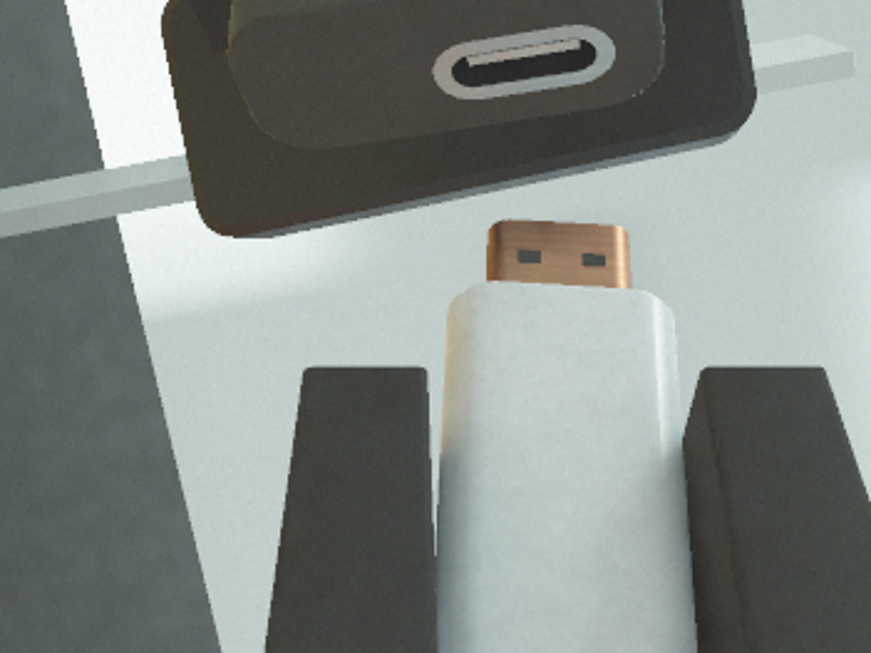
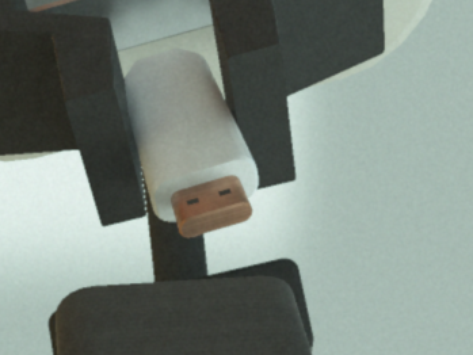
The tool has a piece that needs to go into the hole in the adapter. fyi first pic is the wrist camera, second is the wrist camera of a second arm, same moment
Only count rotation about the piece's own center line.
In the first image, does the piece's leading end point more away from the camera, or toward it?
Away
